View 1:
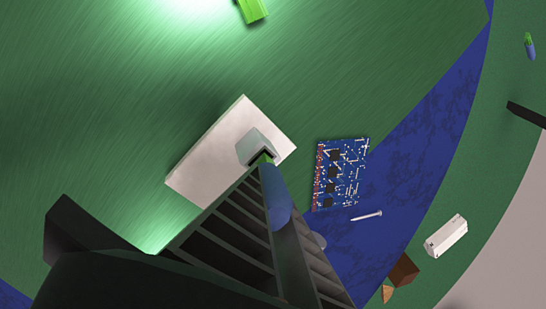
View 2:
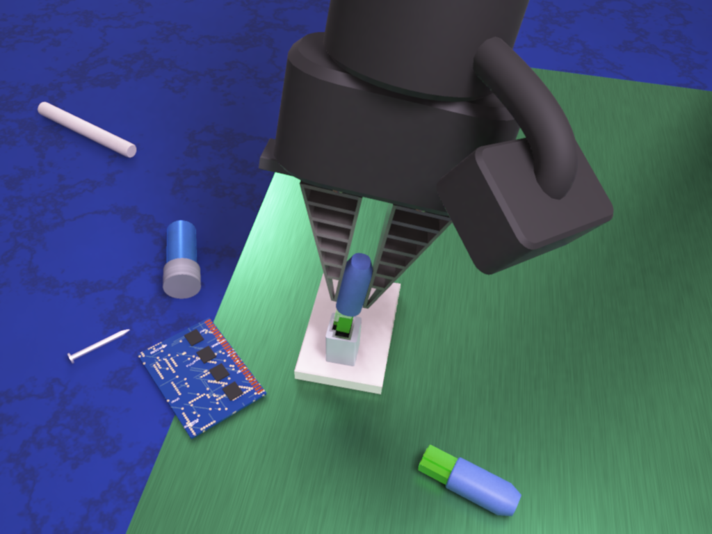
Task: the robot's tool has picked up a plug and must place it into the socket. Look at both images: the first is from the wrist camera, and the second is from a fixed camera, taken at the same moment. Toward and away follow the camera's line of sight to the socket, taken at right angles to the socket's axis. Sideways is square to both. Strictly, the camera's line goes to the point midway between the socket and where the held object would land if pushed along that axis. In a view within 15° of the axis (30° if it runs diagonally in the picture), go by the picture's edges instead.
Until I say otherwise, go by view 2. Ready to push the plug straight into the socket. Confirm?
No. Tilt the plug's rear end 7.9° left, pivoting on its leading end. Twist it 2.5° clockwise, as seen from its rear end. Shift the plug 0.9 mm towards the camera. Then guide it straight in.
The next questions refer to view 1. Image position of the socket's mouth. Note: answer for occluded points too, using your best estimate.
[260, 160]
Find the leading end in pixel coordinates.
[260, 164]
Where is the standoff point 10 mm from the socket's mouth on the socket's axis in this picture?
[265, 170]
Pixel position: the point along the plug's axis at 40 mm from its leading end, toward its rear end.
[271, 207]
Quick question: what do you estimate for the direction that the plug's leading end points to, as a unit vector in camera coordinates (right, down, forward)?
[-0.15, -0.39, 0.91]
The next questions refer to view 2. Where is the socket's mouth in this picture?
[344, 327]
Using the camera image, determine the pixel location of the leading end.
[344, 323]
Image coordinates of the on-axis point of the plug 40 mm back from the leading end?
[358, 271]
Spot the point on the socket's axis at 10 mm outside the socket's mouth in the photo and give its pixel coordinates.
[344, 315]
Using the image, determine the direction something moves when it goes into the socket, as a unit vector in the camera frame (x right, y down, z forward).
[-0.04, 0.67, 0.74]
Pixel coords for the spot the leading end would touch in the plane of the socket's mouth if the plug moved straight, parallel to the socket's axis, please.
[343, 325]
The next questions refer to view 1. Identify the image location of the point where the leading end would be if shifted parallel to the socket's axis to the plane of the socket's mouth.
[259, 162]
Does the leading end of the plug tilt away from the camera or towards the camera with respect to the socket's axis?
away
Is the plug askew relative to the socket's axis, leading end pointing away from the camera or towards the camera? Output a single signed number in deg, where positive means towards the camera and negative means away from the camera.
-6.7
